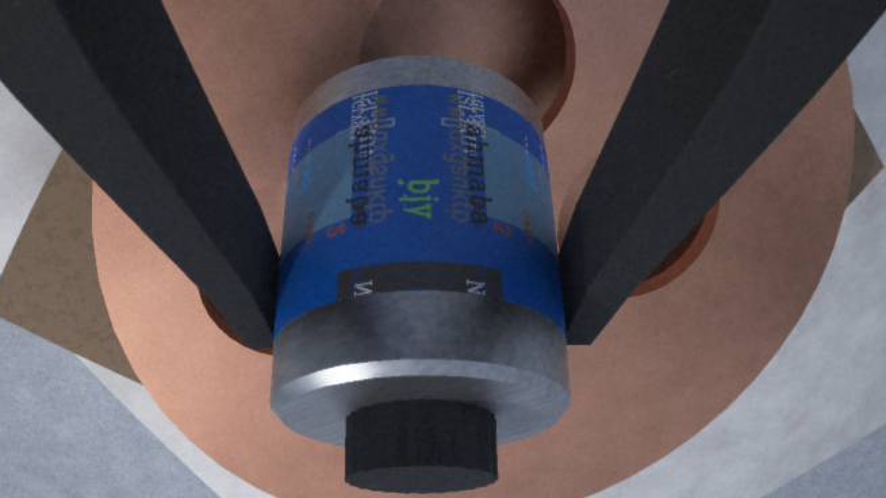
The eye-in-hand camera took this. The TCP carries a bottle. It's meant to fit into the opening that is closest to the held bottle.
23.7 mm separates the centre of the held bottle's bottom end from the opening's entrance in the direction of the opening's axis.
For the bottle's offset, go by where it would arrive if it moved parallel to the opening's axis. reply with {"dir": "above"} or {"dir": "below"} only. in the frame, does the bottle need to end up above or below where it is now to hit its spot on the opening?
{"dir": "above"}
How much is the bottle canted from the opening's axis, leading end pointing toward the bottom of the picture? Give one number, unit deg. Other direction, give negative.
-32
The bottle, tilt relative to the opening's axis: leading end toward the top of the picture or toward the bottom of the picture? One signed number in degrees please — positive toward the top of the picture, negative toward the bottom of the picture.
32
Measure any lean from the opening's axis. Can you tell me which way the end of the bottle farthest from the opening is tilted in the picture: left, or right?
Left
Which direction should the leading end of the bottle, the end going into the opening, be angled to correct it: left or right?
left
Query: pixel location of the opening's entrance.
(471, 64)
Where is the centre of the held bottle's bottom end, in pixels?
(417, 136)
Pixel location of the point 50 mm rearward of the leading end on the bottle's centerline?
(419, 327)
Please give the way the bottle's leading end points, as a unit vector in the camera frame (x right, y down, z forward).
[-0.01, -0.95, 0.31]
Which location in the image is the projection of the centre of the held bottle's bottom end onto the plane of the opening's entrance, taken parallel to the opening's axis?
(399, 109)
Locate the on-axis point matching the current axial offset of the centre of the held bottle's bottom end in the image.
(498, 86)
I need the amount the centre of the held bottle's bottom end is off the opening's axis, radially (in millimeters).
23 mm
